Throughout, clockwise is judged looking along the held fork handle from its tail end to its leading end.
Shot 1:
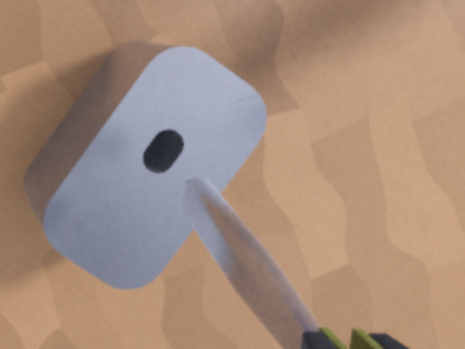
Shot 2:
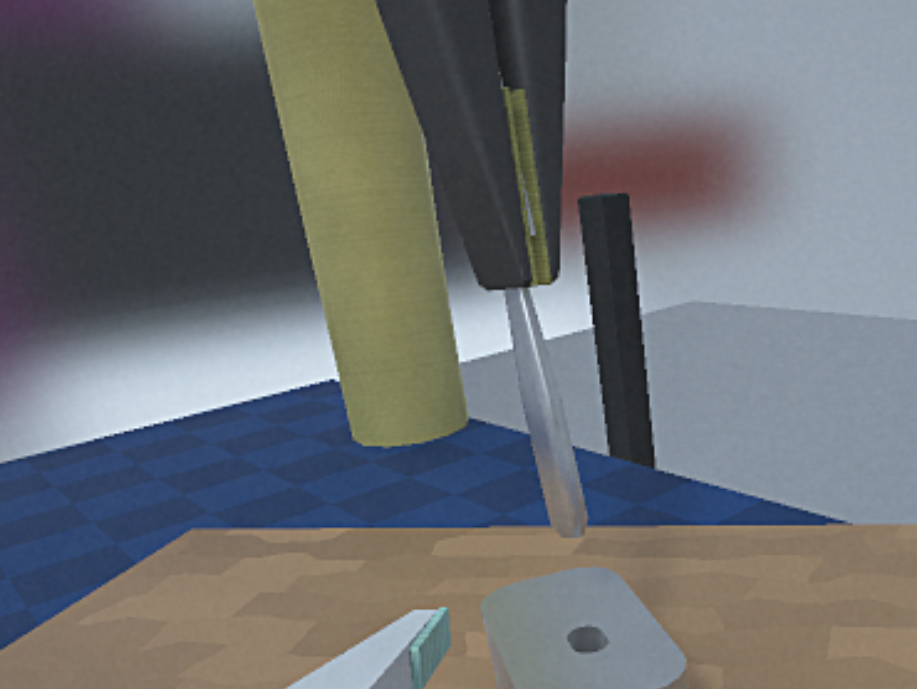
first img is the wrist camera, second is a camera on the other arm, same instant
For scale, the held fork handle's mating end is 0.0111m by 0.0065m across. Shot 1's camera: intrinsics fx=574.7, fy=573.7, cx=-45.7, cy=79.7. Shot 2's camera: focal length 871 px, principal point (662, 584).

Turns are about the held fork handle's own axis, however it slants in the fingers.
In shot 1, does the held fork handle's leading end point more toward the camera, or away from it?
away
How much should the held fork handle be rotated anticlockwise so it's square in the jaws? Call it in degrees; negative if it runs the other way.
5
